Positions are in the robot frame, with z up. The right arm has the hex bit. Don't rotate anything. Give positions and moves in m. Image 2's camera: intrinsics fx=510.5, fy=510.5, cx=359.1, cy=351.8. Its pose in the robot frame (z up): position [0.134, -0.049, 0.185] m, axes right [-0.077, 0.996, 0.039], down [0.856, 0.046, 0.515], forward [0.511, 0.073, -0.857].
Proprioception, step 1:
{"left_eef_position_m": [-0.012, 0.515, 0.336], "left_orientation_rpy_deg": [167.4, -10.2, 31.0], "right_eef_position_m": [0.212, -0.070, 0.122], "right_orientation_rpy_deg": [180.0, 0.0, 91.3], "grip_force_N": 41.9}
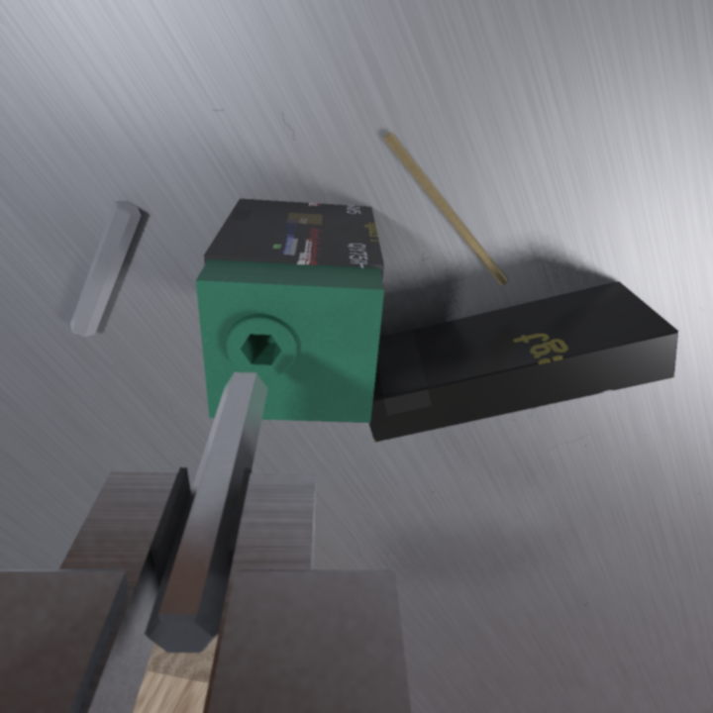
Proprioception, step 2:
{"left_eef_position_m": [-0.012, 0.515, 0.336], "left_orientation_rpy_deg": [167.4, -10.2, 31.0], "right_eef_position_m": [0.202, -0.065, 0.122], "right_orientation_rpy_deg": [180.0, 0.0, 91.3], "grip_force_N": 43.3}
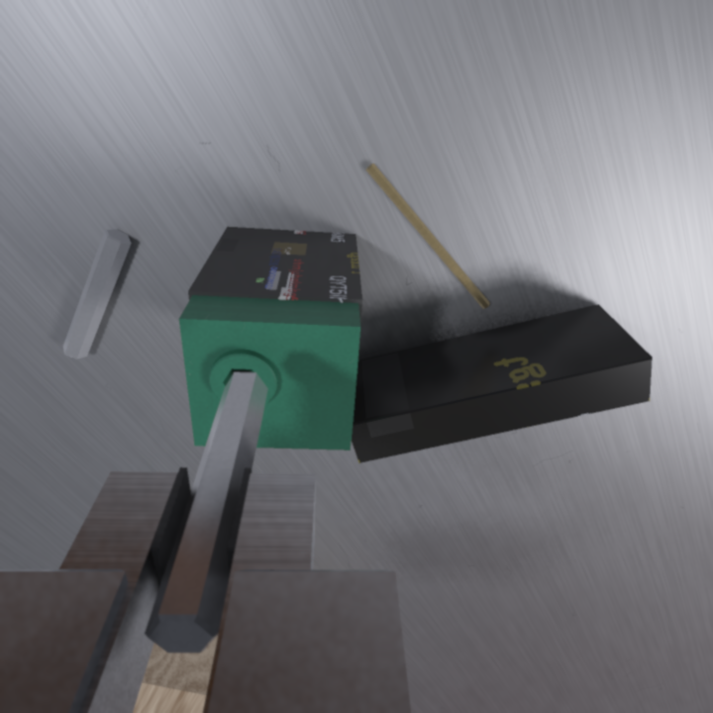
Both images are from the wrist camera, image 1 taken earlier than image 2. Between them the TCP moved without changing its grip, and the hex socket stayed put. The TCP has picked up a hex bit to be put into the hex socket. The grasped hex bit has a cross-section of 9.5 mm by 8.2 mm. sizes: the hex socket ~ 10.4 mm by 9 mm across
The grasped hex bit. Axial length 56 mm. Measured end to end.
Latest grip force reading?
43.3 N

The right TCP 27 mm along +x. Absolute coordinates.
[0.229, -0.065, 0.122]
